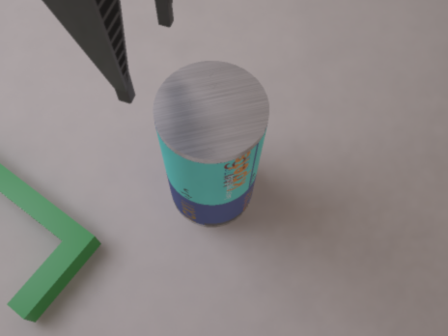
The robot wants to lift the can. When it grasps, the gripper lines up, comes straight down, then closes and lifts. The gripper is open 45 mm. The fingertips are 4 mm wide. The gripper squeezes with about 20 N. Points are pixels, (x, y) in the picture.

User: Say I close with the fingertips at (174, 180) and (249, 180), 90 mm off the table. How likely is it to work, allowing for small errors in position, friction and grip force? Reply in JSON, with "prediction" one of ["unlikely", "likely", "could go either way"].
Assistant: {"prediction": "unlikely"}
